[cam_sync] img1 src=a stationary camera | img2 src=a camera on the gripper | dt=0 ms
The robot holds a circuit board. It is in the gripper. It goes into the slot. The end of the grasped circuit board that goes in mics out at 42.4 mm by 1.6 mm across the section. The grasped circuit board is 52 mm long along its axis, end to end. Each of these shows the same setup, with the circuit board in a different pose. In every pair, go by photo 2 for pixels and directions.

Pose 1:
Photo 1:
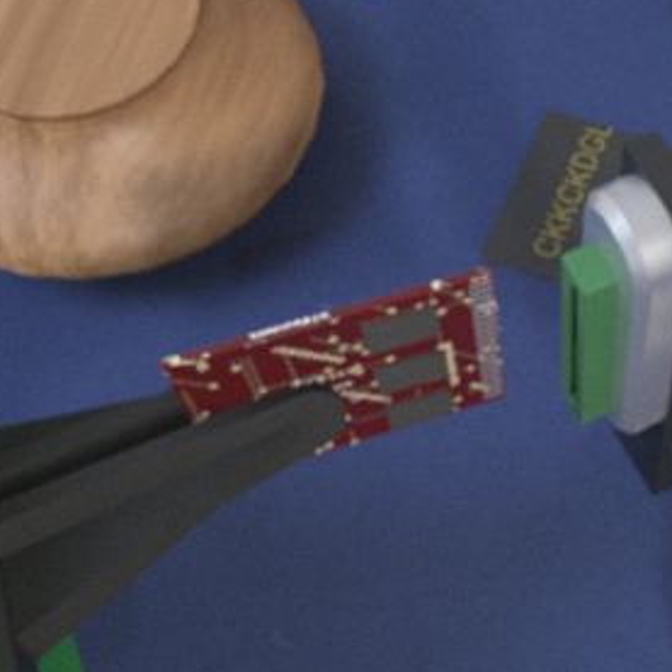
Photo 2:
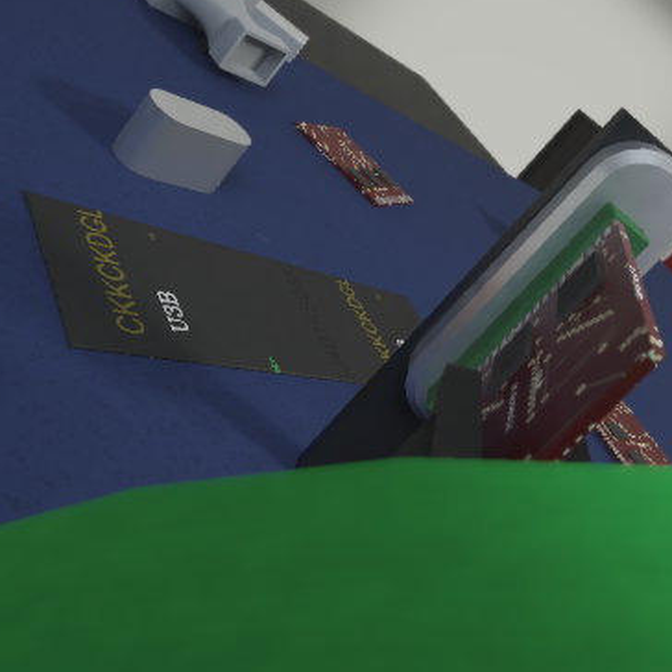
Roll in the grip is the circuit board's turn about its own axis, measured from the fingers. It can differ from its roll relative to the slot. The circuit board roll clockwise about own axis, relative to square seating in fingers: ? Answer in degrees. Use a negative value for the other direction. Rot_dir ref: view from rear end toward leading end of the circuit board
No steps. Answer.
+23

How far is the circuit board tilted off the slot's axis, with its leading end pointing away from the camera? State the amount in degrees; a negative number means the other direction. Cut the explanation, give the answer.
+7

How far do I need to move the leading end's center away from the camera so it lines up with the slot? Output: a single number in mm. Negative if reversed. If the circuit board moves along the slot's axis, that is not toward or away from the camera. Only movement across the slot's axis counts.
+7.3

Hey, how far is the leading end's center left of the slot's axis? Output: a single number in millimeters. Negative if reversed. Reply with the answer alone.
+0.7

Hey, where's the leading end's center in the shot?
(527, 320)

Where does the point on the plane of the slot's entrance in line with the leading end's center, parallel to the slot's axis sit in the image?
(523, 292)

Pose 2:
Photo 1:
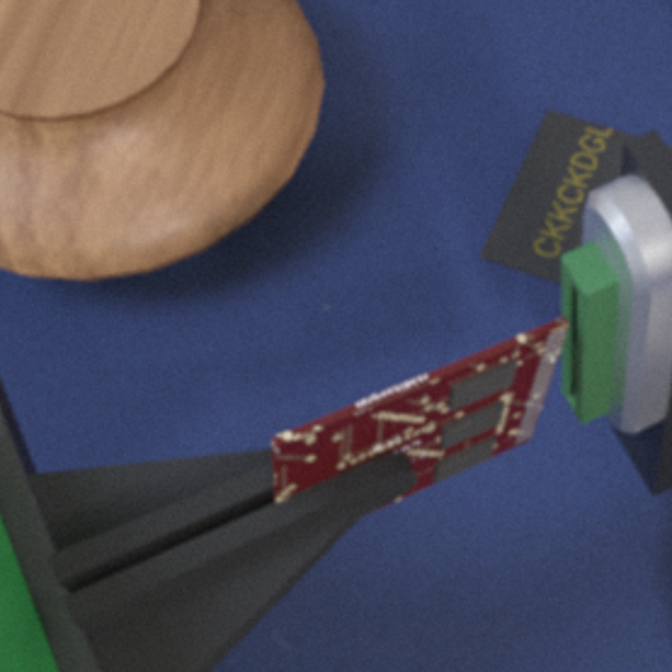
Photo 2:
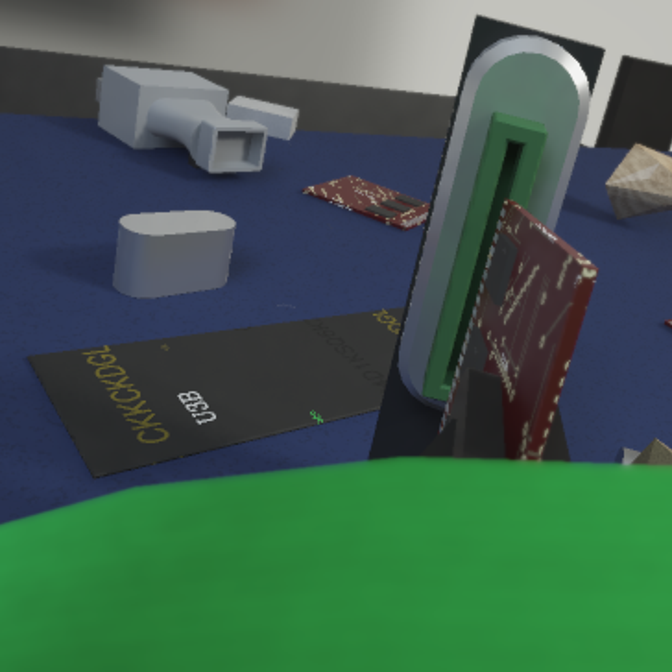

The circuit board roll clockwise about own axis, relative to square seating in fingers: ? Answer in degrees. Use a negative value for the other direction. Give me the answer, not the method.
0

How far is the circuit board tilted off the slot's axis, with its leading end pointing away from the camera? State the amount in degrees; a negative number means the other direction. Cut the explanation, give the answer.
+9

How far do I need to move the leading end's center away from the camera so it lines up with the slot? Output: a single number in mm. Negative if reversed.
-7.5

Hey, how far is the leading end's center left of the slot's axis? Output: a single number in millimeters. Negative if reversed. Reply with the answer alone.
+1.4

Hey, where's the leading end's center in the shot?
(472, 328)

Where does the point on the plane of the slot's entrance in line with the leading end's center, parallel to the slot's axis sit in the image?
(472, 315)

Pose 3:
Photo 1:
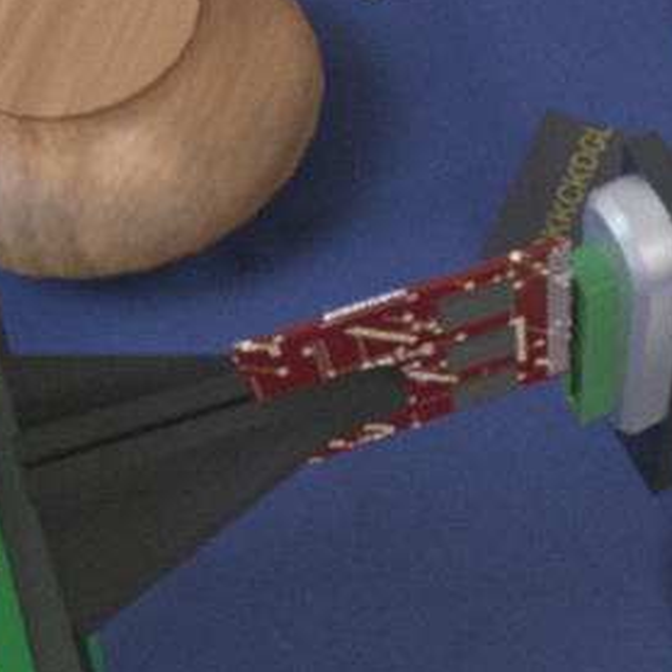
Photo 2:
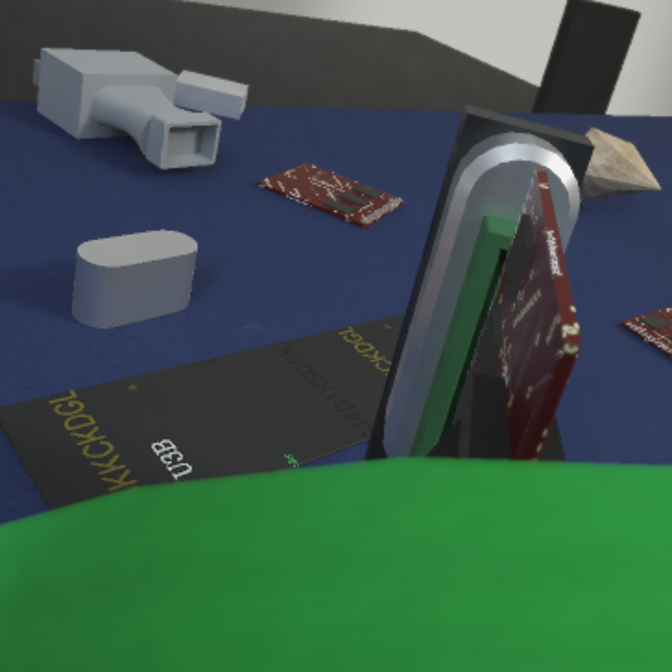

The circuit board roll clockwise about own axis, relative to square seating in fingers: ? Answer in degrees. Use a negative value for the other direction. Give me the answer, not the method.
0

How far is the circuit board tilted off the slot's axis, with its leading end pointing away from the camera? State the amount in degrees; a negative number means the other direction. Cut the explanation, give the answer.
+3

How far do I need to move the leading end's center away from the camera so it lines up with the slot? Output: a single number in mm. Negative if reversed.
+13.5

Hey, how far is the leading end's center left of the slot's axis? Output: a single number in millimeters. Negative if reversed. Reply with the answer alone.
-6.4

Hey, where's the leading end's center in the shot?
(499, 293)

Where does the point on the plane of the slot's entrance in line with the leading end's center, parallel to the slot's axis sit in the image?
(498, 291)

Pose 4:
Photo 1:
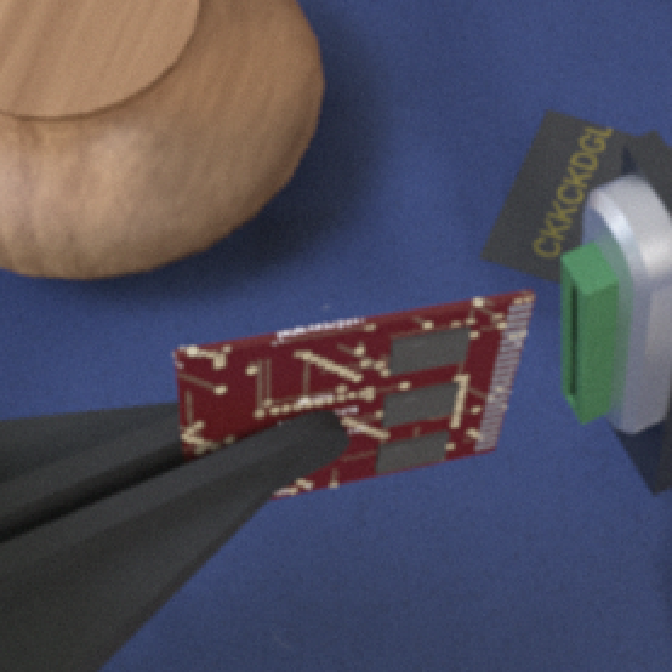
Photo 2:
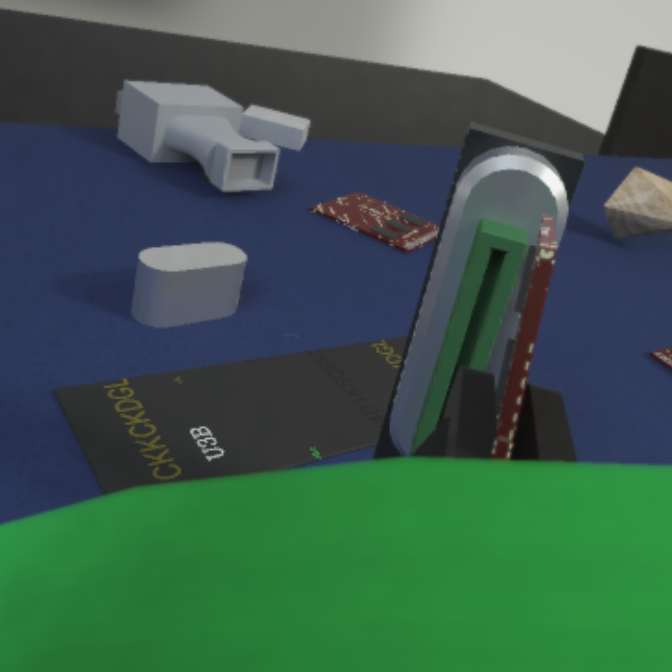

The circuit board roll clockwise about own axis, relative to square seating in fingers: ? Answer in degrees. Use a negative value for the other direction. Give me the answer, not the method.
-4

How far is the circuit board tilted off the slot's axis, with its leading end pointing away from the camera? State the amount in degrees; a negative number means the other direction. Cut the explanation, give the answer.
+15

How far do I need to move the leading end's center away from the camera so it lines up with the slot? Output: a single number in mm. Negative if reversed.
+10.3

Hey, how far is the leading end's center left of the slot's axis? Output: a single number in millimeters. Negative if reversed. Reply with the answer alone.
-9.1

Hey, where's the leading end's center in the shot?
(518, 345)

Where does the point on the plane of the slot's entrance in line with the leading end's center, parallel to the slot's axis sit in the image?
(516, 307)

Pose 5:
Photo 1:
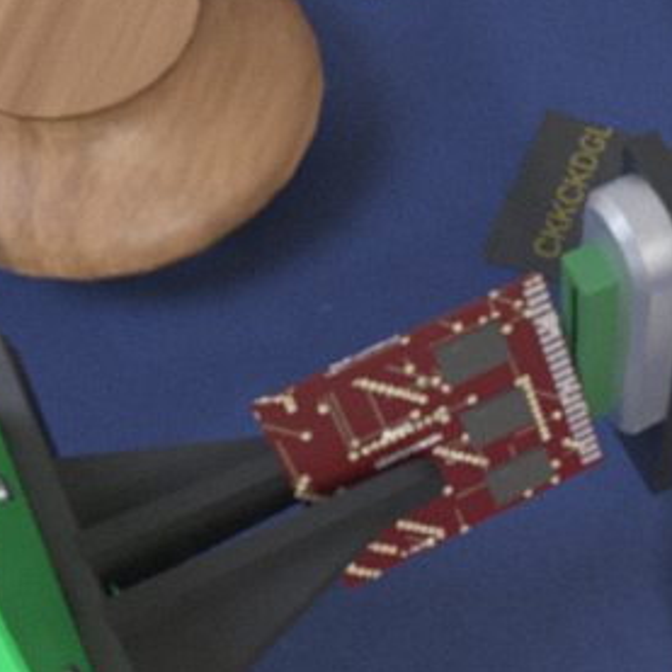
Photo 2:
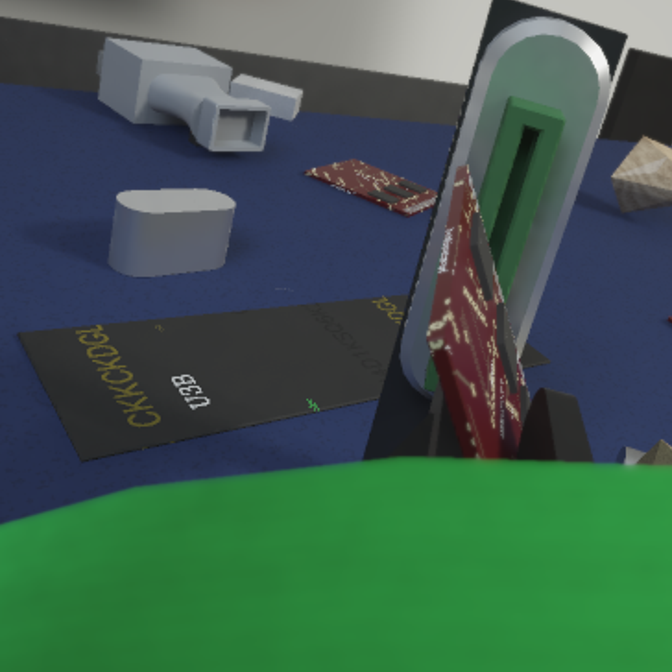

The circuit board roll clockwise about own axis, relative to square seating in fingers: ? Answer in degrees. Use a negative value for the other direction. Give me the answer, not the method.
-30

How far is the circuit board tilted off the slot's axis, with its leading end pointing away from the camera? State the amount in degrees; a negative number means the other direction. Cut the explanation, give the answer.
-2

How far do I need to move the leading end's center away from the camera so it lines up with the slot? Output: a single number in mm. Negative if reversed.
-4.7

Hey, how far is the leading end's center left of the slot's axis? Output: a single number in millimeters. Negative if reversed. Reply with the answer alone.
-0.8

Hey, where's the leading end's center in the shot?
(496, 292)

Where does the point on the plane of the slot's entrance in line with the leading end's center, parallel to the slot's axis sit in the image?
(496, 291)

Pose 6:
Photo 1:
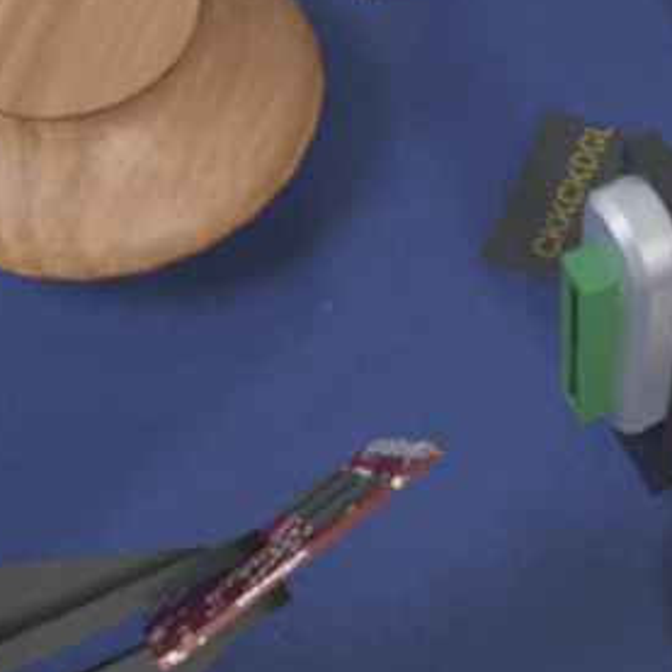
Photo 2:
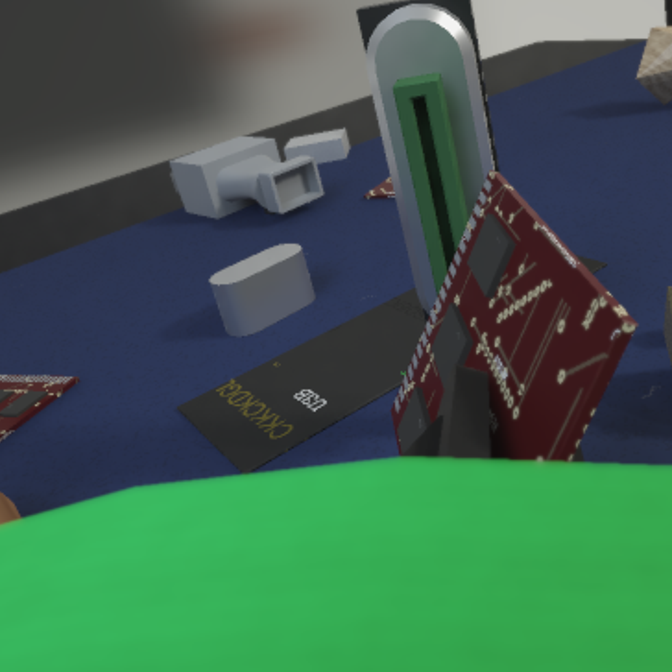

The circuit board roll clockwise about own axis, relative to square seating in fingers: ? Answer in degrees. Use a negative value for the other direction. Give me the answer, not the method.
+6

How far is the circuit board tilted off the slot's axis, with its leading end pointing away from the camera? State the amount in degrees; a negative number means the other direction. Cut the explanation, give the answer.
+4

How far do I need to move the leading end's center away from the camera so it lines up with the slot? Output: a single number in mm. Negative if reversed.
-2.2

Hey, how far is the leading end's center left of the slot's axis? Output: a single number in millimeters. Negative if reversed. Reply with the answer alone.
-2.9

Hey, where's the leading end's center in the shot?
(442, 296)

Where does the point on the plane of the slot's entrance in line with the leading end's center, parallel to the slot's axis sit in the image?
(453, 221)
